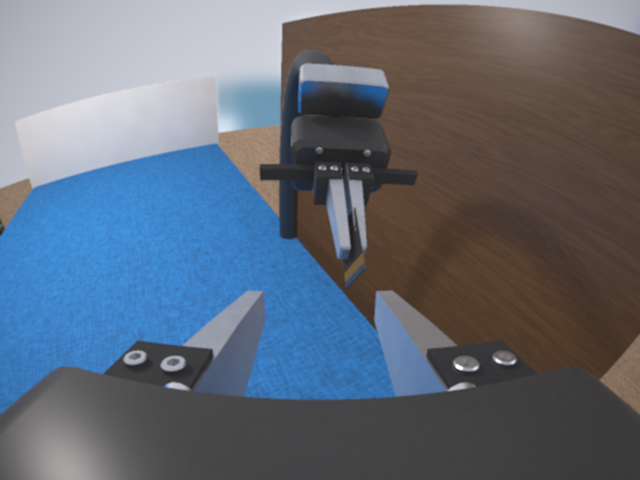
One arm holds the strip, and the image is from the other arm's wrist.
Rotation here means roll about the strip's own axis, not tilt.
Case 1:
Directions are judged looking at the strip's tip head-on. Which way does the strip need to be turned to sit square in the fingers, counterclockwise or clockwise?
Counterclockwise
